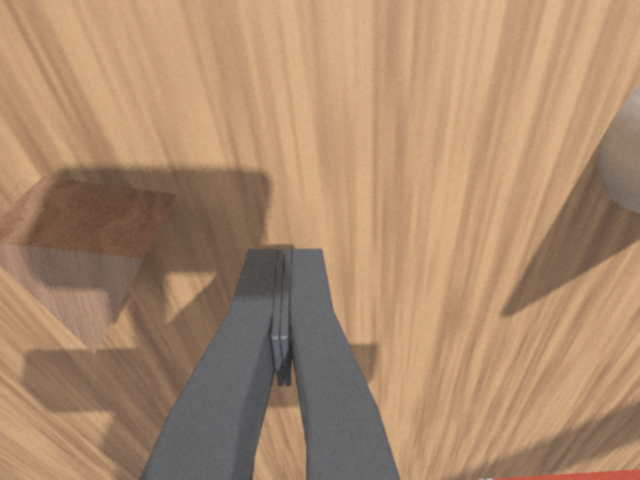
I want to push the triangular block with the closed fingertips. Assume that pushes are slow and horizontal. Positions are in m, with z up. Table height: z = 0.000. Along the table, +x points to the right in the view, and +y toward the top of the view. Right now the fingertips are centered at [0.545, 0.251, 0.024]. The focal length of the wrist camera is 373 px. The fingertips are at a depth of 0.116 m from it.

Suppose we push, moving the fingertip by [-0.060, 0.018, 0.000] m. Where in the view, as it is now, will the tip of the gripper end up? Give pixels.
[63, 232]

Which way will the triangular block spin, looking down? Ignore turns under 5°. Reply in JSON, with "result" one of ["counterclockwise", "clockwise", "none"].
{"result": "counterclockwise"}

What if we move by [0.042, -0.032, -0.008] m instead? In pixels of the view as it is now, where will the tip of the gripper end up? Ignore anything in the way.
[401, 318]

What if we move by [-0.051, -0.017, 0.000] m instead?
[137, 314]

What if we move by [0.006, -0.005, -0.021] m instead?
[305, 245]

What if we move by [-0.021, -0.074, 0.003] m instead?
[246, 407]

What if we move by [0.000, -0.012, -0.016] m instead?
[290, 267]
